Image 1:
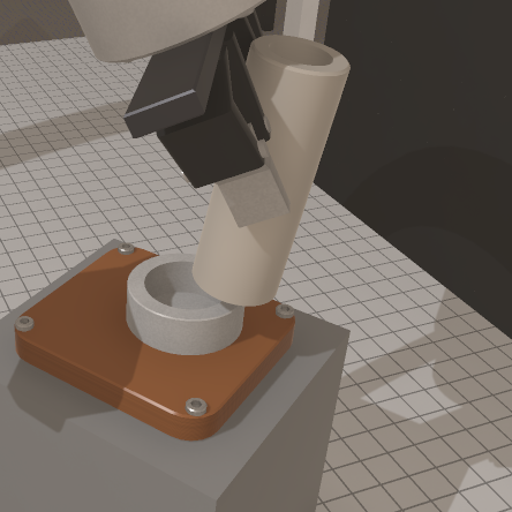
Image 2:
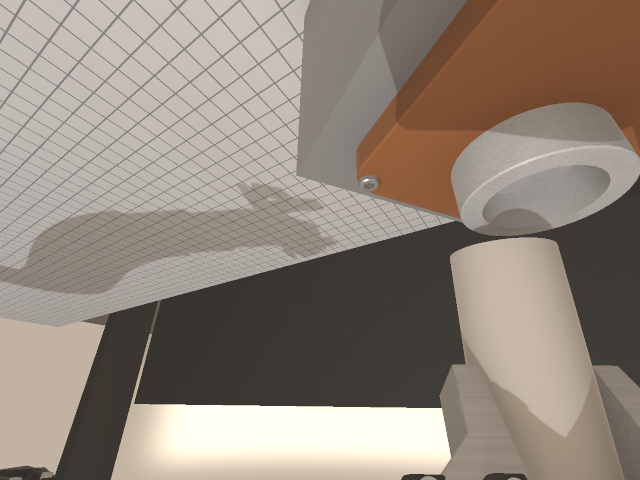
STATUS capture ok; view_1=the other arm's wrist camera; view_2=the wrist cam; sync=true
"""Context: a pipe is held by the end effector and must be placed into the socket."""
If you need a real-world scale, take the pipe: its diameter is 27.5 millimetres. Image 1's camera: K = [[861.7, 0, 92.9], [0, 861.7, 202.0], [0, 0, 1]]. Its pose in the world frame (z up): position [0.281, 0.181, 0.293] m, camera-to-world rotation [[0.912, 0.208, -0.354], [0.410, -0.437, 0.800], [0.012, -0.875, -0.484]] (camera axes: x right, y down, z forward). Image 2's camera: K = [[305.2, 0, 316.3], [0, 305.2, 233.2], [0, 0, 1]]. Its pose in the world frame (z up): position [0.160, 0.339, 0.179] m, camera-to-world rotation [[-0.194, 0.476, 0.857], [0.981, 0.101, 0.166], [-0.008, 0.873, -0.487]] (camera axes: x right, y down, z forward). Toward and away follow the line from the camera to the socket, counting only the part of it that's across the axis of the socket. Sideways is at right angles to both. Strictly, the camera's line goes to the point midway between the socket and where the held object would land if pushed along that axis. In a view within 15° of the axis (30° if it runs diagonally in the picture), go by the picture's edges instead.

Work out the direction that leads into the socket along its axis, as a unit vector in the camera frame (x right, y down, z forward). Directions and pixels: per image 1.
[-0.01, 0.87, 0.48]
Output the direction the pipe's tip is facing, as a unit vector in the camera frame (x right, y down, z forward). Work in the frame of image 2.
[0.01, -0.93, 0.36]
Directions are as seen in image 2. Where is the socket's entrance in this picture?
(541, 201)
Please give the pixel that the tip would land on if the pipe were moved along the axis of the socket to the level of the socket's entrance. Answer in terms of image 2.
(492, 230)
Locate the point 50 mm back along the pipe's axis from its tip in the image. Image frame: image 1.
(275, 140)
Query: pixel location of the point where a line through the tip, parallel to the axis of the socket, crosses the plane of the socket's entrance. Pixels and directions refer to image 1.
(232, 299)
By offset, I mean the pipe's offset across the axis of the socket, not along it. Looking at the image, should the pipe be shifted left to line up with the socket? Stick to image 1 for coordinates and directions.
Yes
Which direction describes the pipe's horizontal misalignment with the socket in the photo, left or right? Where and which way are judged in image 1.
Right
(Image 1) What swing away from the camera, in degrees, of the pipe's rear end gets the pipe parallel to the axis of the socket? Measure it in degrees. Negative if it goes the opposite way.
0.6
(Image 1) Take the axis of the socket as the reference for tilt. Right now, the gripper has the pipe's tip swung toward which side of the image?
Left
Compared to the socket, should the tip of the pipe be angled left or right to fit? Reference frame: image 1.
Right.
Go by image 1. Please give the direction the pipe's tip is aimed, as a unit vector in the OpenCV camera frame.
[-0.15, 0.85, 0.51]
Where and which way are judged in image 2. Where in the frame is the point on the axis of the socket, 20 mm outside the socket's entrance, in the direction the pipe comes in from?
(571, 271)
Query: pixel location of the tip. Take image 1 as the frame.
(234, 279)
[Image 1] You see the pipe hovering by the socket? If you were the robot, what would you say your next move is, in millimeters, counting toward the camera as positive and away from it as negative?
-6 mm
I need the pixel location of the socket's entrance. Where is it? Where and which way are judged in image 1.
(186, 284)
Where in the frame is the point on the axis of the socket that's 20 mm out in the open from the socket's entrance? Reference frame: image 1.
(190, 232)
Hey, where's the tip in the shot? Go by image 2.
(499, 253)
